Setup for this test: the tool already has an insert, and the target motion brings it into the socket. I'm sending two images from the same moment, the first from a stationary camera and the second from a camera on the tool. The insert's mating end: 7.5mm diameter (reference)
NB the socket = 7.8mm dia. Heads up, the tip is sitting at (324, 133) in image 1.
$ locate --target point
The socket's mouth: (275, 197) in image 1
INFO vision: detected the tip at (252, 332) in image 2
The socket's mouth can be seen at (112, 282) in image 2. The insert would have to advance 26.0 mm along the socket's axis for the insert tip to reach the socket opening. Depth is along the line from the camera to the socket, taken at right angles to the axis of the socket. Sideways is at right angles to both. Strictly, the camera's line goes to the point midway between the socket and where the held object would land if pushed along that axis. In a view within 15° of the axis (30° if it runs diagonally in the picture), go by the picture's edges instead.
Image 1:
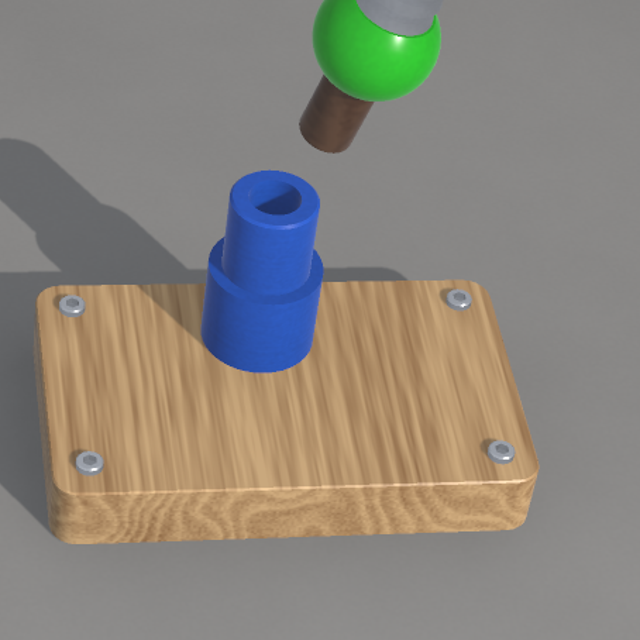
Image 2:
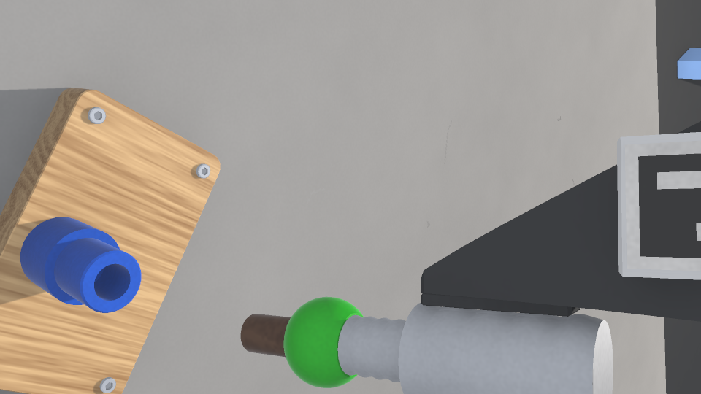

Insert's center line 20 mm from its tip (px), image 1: (382, 25)
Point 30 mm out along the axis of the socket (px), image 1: (297, 28)
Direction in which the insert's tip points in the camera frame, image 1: [-0.36, 0.60, 0.71]
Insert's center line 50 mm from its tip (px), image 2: (496, 362)
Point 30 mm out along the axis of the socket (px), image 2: (192, 326)
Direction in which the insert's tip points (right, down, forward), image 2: [-0.85, 0.02, 0.53]
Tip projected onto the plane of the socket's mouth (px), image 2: (182, 297)
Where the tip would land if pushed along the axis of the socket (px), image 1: (302, 279)

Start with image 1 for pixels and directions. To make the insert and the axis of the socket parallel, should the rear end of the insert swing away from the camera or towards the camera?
Away

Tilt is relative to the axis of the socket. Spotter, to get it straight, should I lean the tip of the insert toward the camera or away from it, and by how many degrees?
Toward the camera, 4°

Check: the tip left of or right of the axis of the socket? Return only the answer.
Right

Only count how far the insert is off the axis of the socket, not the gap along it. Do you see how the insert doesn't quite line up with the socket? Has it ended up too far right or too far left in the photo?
It's ended up too far right.

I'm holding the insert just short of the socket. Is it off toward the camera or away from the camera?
It's off toward the camera.

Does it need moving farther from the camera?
Yes.

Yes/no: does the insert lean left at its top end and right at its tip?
no

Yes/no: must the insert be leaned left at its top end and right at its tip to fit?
yes

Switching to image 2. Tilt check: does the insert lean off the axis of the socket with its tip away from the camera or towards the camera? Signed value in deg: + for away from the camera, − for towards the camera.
-5

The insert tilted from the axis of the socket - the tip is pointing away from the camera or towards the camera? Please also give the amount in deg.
Towards, 5°

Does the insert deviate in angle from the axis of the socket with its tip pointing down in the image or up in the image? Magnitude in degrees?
Down, 15°

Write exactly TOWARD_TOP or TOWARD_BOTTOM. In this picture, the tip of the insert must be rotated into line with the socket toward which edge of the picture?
TOWARD_TOP

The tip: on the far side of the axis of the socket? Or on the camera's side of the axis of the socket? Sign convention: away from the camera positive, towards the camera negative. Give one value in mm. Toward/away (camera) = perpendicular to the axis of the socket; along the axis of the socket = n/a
17.3

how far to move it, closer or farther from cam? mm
closer, 17.3 mm
